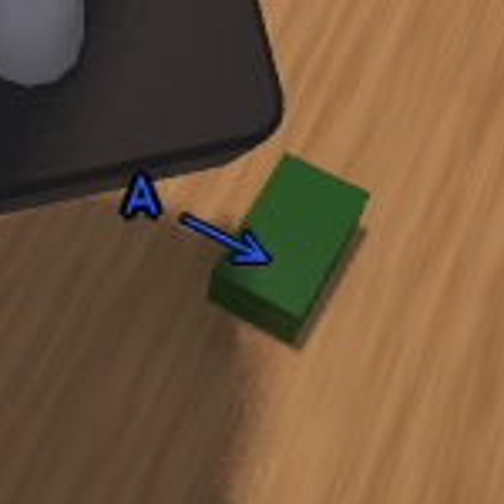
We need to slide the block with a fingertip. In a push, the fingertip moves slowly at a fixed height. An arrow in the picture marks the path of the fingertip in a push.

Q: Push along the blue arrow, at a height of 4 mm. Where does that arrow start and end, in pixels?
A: From (184, 218) to (264, 258)

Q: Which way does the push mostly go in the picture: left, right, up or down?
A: right

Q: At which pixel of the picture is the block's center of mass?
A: (288, 246)

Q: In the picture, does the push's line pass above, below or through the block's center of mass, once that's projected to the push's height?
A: Below it

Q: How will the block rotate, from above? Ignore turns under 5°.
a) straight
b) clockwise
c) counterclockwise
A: c
